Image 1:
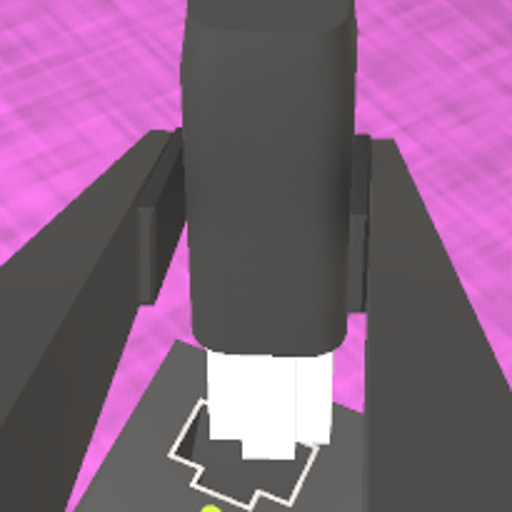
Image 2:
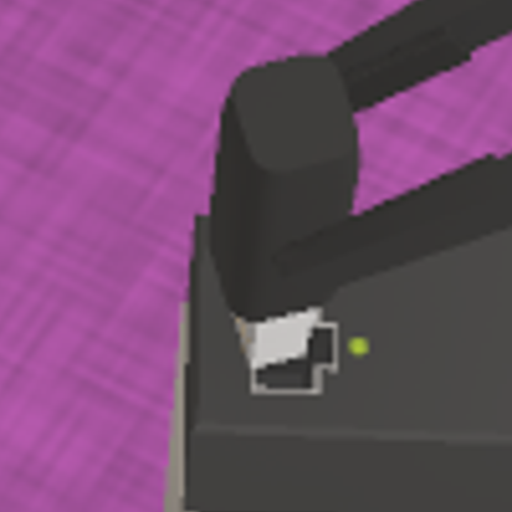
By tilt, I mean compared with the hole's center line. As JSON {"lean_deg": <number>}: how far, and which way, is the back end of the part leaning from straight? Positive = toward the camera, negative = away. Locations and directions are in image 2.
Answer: {"lean_deg": 9}

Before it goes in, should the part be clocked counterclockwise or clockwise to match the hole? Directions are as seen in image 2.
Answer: clockwise

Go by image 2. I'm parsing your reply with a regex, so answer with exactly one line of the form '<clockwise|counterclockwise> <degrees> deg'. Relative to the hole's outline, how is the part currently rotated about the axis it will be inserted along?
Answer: counterclockwise 18 deg

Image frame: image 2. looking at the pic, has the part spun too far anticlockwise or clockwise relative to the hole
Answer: anticlockwise

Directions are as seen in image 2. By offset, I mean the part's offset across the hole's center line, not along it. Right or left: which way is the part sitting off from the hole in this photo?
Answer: left

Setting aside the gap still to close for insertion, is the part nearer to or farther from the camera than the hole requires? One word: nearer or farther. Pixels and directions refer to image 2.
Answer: farther

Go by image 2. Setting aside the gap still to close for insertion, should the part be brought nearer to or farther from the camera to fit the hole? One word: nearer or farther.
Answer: nearer
